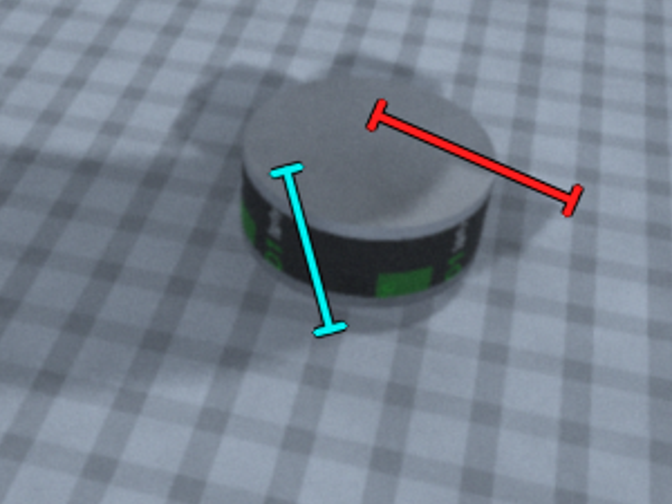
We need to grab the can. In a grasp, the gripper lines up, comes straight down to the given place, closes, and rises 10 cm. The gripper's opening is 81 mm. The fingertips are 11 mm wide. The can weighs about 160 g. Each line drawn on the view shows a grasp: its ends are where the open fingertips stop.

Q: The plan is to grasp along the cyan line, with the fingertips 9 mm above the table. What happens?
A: A finger hits the can on the way in.
